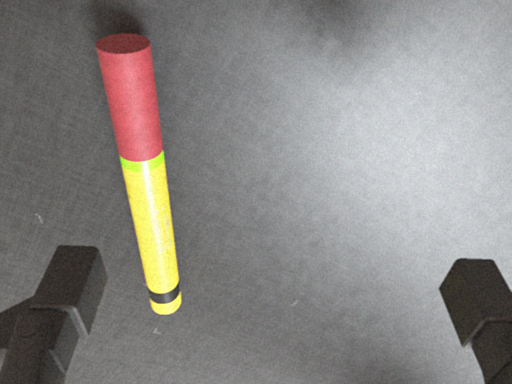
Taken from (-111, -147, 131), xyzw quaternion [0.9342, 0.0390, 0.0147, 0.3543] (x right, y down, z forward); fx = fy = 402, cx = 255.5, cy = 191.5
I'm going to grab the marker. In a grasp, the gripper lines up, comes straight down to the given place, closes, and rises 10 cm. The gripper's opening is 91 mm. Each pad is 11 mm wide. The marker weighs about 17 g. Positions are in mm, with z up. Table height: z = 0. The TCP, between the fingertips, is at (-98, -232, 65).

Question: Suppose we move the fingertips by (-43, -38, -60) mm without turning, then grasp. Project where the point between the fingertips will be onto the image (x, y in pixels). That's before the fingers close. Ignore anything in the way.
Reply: (164, 206)

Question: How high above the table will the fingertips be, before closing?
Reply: 5 mm

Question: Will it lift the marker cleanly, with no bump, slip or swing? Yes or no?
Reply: Yes

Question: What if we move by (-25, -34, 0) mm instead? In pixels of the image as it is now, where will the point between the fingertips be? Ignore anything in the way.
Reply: (187, 330)

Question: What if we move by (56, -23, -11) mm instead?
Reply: (434, 292)

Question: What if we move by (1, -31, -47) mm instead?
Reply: (265, 224)

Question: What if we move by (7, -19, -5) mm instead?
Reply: (291, 294)

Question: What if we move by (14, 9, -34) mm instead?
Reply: (320, 164)

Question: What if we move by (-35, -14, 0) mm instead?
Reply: (149, 292)

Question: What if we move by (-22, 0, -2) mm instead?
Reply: (196, 257)
